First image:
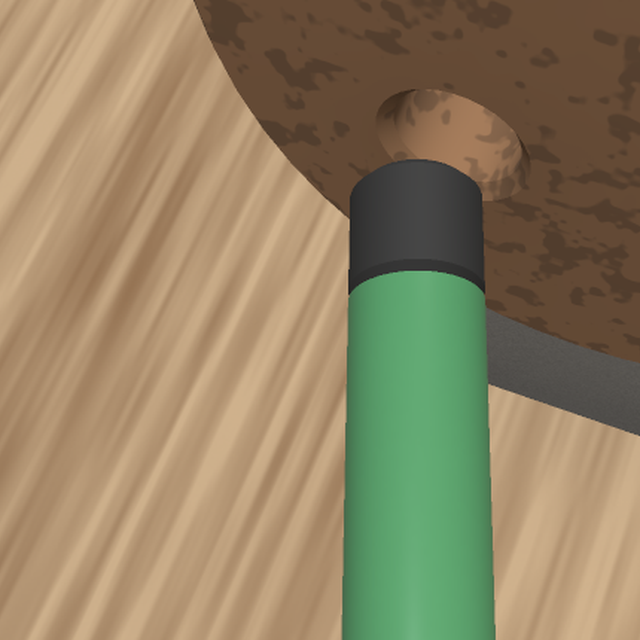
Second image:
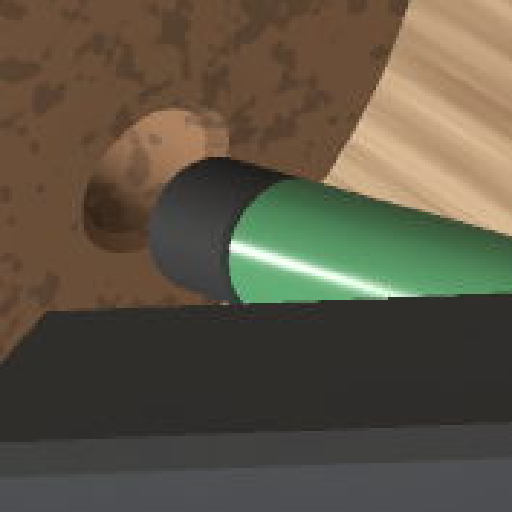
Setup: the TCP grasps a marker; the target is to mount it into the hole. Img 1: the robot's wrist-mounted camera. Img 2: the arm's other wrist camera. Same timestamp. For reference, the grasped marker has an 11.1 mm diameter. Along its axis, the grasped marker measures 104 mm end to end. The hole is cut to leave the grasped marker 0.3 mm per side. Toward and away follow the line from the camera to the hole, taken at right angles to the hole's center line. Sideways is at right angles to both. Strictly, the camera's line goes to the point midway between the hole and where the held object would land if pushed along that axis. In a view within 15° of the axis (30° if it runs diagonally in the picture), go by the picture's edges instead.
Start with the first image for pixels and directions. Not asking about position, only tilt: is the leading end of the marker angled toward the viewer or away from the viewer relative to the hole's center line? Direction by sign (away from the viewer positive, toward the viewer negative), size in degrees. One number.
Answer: 5
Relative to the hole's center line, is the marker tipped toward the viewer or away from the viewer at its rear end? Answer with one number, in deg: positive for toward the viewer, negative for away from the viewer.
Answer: 5
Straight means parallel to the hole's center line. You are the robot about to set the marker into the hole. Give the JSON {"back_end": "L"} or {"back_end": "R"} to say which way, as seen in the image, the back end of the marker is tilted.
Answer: {"back_end": "R"}
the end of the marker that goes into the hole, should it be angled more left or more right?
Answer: right
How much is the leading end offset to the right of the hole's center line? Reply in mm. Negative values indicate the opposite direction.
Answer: -1.4
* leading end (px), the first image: (416, 191)
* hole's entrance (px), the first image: (452, 149)
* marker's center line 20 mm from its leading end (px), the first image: (417, 416)
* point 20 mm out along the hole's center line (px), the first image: (364, 353)
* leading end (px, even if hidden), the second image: (201, 221)
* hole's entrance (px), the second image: (157, 178)
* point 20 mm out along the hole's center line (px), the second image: (340, 304)
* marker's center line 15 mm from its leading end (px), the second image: (331, 260)
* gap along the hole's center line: 4.9 mm
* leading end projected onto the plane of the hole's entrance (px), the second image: (158, 191)
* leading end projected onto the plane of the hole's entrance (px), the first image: (436, 144)
